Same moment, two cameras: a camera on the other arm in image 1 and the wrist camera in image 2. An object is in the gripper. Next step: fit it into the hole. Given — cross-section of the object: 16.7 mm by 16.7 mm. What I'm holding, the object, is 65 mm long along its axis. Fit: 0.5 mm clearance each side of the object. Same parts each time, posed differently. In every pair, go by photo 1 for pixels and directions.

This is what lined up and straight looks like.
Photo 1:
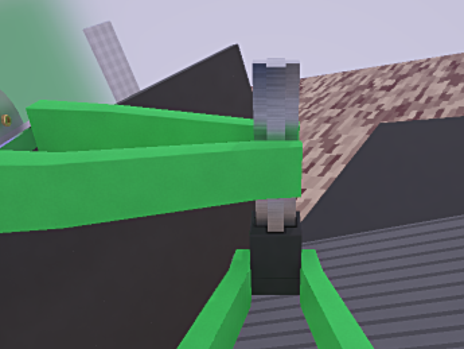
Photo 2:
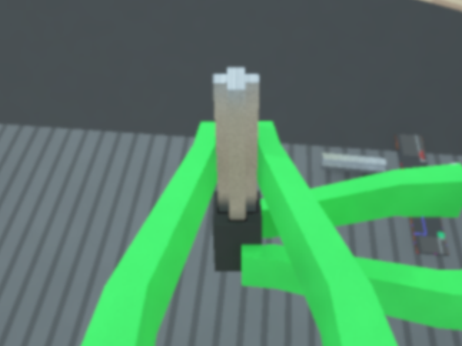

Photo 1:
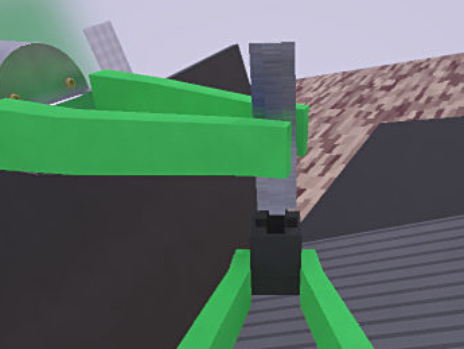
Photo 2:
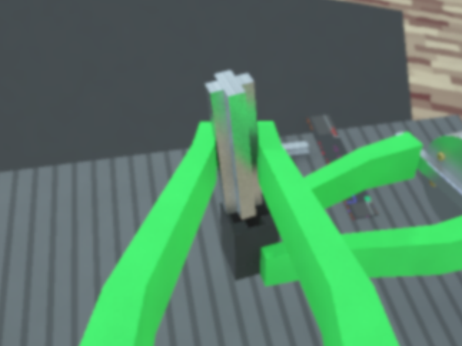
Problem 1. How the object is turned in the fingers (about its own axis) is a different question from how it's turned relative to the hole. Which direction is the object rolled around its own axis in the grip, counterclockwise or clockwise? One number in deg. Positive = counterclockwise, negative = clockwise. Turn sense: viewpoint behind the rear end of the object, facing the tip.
19

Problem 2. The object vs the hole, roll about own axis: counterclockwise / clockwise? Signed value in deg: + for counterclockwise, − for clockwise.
0
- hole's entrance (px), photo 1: (275, 222)
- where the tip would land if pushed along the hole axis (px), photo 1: (277, 218)
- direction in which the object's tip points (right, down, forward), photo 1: [0.03, 0.89, 0.46]

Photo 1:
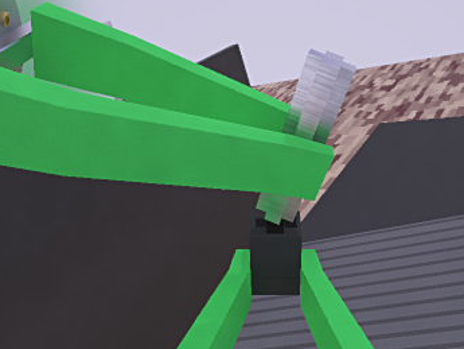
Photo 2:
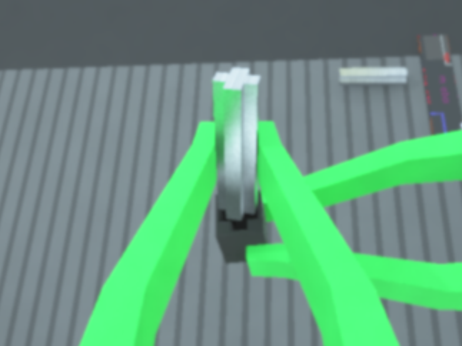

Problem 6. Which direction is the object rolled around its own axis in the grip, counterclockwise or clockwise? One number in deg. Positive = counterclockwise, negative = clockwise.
-12

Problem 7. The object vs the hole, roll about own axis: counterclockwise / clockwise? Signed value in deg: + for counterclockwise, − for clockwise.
-12
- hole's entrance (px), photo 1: (275, 222)
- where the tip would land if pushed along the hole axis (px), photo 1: (275, 222)
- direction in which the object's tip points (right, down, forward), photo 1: [-0.29, 0.73, 0.62]
